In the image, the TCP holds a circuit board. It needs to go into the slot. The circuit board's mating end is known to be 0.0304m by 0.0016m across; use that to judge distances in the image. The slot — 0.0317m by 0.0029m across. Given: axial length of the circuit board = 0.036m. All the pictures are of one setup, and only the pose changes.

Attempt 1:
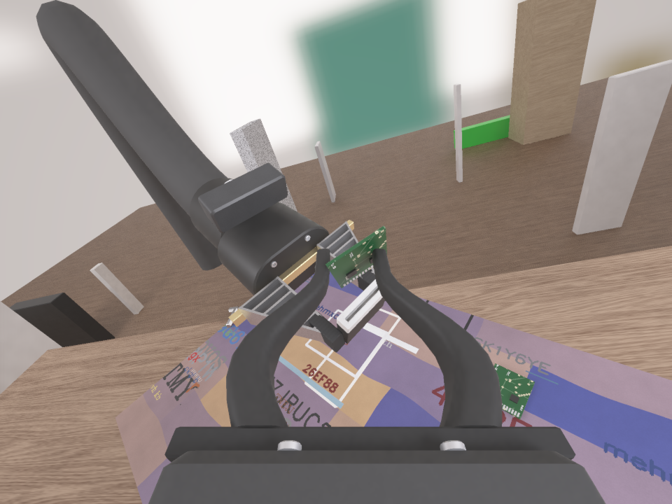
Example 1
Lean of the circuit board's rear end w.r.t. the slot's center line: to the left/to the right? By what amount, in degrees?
Left, 7.8 degrees
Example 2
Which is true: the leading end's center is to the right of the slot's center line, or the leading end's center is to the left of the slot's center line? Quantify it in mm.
Left, 2.9 mm
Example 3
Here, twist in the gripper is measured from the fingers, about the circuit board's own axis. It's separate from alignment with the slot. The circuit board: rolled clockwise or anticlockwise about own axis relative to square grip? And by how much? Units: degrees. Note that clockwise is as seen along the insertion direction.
Anticlockwise, 32.0 degrees
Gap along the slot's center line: 24.2 mm

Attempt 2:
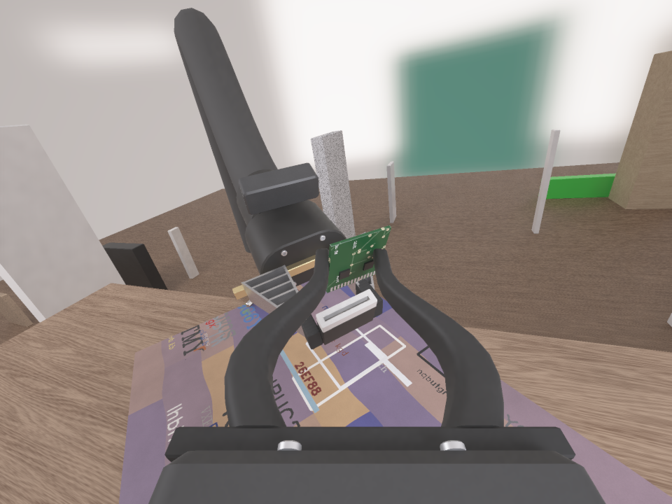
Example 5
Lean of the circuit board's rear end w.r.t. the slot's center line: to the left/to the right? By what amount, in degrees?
Right, 4.6 degrees
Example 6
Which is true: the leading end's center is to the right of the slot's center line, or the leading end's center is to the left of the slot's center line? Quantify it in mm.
Right, 1.9 mm
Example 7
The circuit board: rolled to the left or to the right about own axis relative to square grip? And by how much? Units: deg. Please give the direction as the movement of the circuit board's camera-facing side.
Right, 26.7 degrees
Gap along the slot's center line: 28.3 mm

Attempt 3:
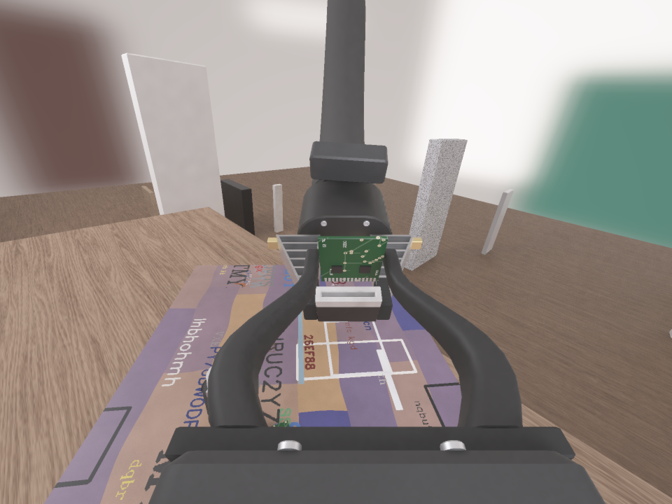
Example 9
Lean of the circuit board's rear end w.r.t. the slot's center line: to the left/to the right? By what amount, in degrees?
0.0 degrees
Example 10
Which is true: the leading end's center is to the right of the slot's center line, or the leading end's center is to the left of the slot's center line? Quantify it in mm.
0.0 mm
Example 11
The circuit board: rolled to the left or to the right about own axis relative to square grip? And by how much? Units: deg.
0.0 degrees
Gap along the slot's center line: 15.5 mm

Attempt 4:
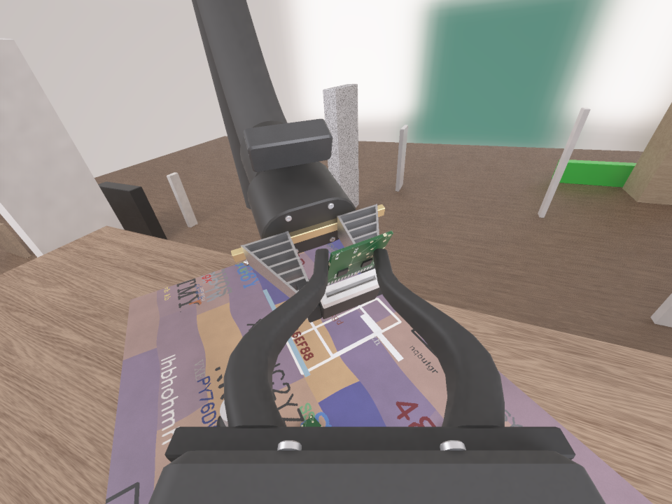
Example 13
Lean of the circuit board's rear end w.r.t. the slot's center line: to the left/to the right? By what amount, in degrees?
Right, 5.1 degrees
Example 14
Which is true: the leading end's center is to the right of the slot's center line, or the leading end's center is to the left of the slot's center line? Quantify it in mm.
Left, 2.9 mm
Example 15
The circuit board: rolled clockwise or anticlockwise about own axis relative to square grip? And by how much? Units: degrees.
Anticlockwise, 25.8 degrees
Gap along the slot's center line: 11.6 mm

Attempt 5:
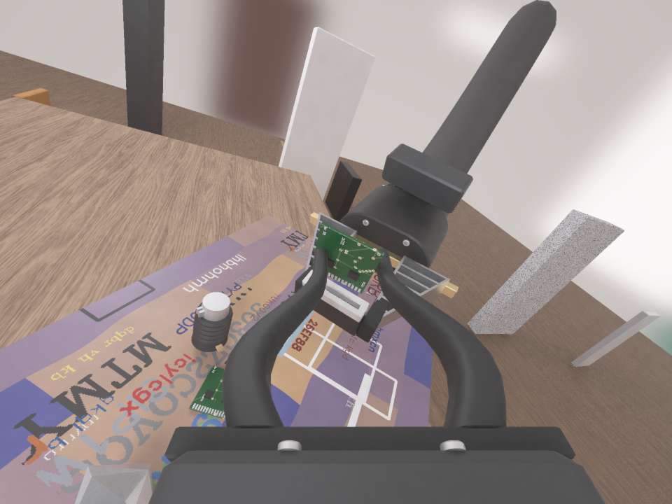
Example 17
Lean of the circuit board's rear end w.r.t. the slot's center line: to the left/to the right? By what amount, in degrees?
Right, 6.7 degrees
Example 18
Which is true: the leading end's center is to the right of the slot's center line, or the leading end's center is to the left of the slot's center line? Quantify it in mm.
Right, 0.1 mm
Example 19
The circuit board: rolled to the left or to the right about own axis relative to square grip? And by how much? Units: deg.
Left, 26.4 degrees
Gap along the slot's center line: 8.0 mm

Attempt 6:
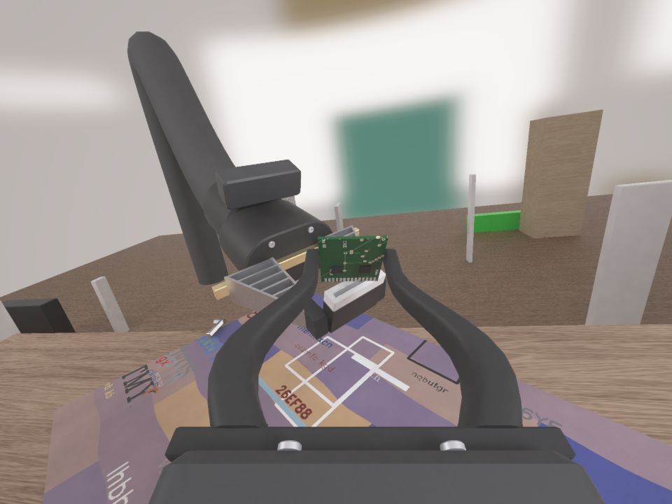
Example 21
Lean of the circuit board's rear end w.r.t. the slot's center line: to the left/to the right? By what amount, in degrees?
Left, 2.8 degrees
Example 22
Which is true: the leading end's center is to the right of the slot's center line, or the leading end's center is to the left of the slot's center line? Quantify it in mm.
Left, 4.1 mm
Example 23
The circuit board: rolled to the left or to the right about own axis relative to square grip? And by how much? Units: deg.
Right, 1.1 degrees
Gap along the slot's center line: 6.3 mm

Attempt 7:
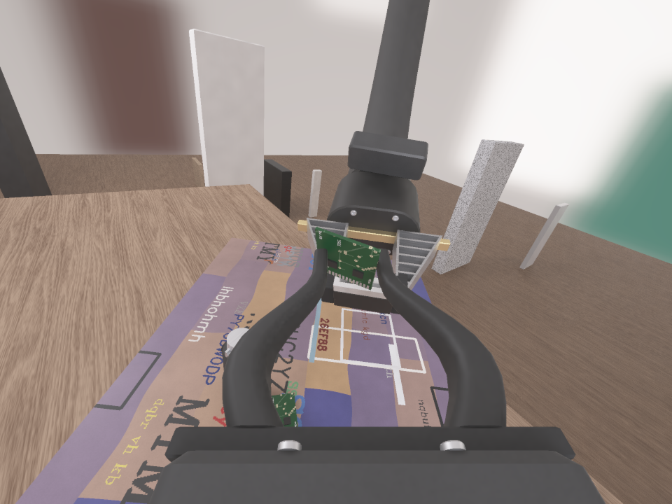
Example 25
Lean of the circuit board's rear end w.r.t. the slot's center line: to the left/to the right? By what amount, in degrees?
Right, 0.3 degrees
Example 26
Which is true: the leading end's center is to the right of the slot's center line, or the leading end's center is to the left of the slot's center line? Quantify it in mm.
Left, 12.1 mm
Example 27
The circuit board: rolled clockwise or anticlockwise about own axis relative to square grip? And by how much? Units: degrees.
Clockwise, 24.5 degrees
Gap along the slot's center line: 16.5 mm

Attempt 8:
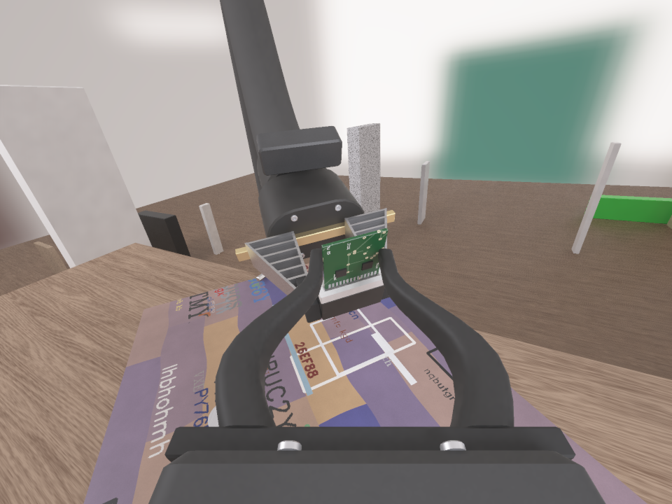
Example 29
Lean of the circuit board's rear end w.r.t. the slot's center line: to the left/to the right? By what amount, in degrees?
Left, 0.1 degrees
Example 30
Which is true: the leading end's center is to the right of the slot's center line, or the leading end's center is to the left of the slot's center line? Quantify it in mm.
Left, 0.2 mm
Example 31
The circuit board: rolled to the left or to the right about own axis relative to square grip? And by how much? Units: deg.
Right, 18.8 degrees
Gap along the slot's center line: 0.2 mm
